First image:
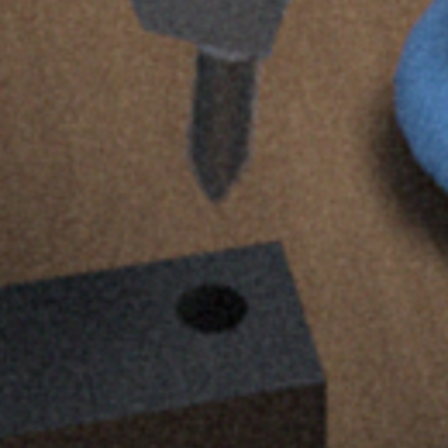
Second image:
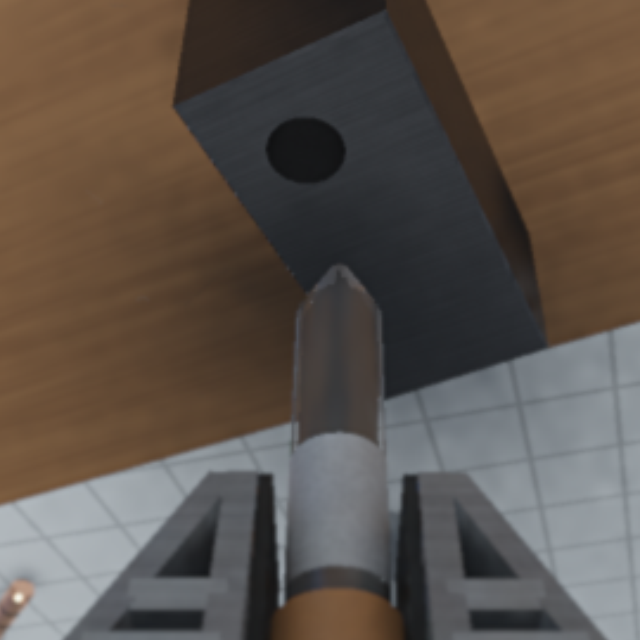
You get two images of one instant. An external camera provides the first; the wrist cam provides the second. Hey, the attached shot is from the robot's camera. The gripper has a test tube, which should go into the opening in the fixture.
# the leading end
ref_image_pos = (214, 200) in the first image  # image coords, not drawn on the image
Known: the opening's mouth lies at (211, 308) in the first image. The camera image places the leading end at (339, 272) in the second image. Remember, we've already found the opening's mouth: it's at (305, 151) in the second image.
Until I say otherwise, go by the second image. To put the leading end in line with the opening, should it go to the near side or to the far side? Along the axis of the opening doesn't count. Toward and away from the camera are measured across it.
far side

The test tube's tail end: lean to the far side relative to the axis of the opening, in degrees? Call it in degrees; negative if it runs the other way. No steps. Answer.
-5.6

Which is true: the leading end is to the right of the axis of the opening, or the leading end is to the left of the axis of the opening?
right

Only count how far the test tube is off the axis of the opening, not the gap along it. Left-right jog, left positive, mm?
4 mm

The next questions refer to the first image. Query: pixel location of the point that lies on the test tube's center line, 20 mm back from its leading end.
(224, 90)

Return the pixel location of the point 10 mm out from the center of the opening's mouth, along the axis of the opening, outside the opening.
(208, 257)

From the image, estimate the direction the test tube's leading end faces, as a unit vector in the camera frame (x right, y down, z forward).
[-0.14, 0.62, 0.77]

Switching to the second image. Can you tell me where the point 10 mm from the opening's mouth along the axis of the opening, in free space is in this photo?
(304, 201)

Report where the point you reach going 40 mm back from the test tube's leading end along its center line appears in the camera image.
(337, 559)

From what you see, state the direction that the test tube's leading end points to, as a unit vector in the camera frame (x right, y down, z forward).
[-0.02, -0.74, 0.68]

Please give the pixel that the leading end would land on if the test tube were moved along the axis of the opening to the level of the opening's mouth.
(338, 134)

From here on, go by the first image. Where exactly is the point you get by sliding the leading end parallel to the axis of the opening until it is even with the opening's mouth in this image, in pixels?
(221, 332)

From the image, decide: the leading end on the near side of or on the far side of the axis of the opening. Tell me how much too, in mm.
near side, 5 mm

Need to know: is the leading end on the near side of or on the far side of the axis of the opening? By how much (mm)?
near side, 5 mm
